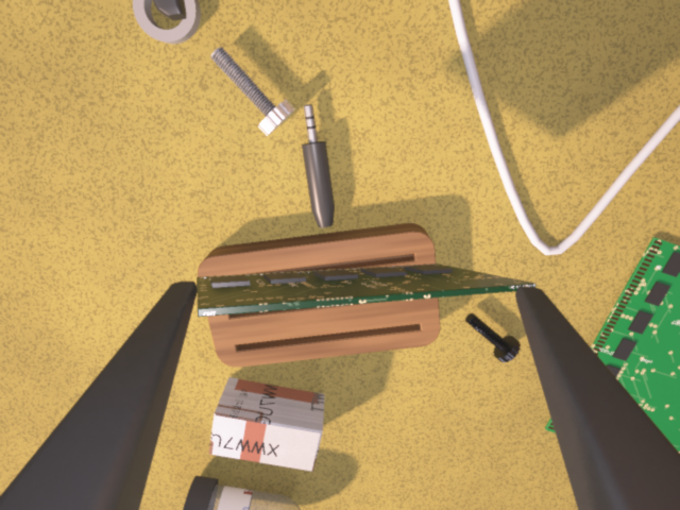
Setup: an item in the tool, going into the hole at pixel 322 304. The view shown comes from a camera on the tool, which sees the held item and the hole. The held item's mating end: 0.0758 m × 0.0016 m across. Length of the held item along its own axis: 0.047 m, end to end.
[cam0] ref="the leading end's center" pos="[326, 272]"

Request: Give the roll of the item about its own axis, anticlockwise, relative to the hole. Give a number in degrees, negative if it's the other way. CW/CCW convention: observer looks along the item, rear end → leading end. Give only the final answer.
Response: -8
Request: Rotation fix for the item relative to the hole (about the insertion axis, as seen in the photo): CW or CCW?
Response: CCW
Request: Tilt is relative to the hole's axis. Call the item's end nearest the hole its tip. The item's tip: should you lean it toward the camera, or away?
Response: toward
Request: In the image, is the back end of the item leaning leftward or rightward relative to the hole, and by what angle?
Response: Rightward, 16°
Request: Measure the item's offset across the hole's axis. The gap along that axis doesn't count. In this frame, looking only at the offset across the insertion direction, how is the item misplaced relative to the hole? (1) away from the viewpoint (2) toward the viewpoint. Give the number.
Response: 2
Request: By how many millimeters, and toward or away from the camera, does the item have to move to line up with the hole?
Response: 28.2 mm away from the camera.
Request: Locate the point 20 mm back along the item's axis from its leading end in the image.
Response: [346, 280]
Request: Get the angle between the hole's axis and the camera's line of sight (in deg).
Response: 24°
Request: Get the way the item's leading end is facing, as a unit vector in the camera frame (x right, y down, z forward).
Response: [-0.30, -0.08, 0.95]
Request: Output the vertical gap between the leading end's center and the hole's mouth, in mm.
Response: 38.4 mm
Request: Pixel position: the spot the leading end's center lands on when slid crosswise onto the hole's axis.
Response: [317, 353]
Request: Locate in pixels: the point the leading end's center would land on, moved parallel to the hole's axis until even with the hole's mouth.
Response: [329, 237]
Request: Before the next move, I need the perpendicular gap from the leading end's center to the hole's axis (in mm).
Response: 28.2 mm
